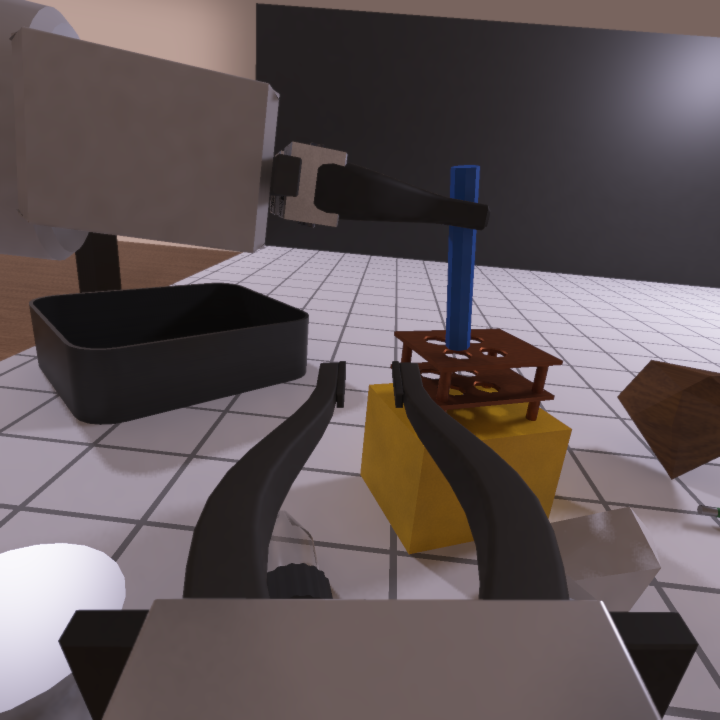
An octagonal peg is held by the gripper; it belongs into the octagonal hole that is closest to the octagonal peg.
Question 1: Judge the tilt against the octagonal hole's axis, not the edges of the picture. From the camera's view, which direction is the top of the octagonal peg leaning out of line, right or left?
Left

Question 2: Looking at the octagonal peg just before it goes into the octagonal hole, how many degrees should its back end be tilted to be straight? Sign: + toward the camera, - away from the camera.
-8°

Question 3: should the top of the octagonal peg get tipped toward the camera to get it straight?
no
